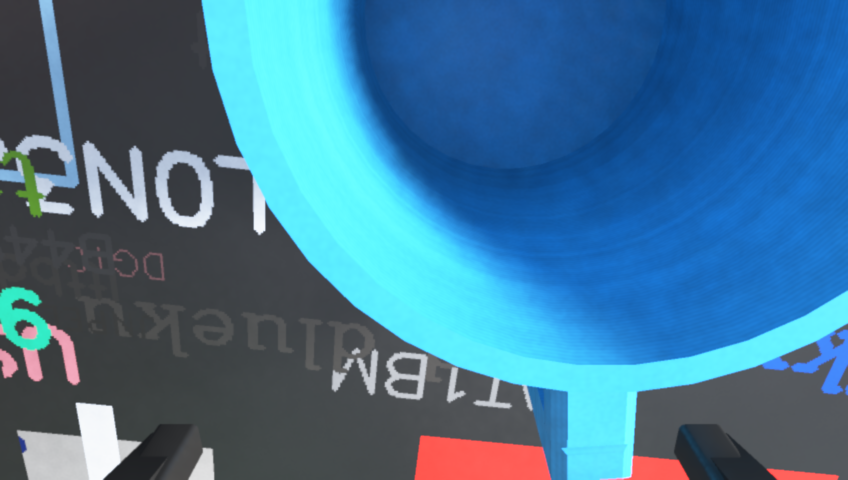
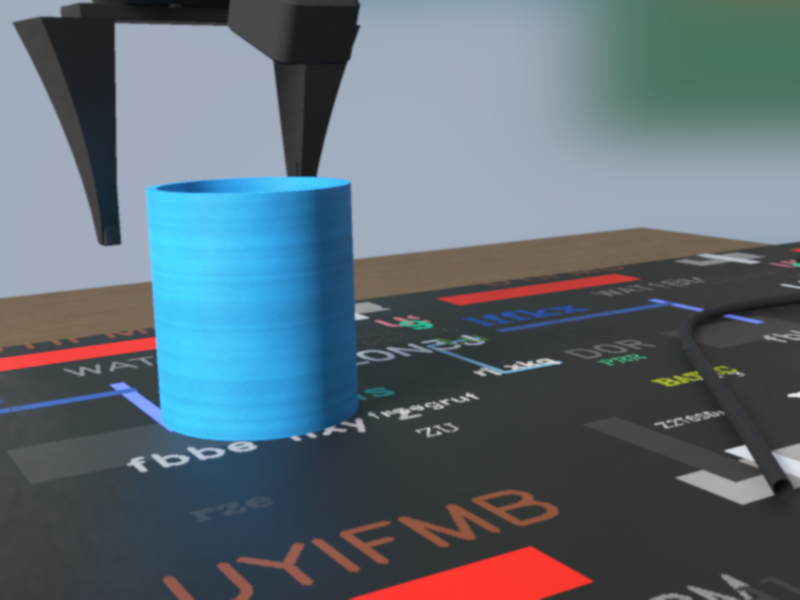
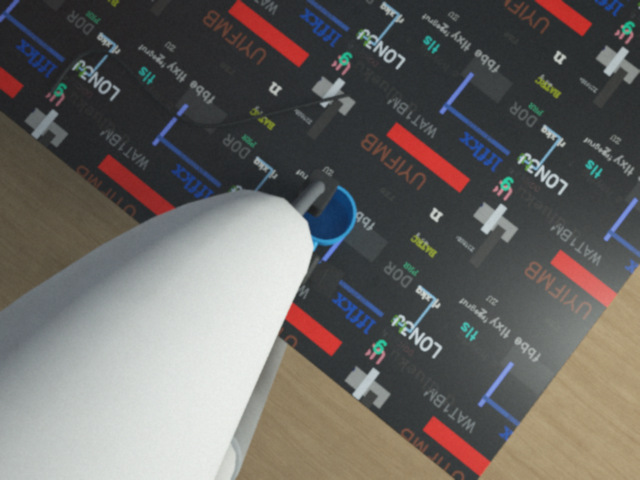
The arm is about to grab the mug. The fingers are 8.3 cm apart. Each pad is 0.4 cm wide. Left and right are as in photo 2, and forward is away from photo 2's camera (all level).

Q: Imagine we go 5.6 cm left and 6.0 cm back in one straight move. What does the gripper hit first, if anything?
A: The mug
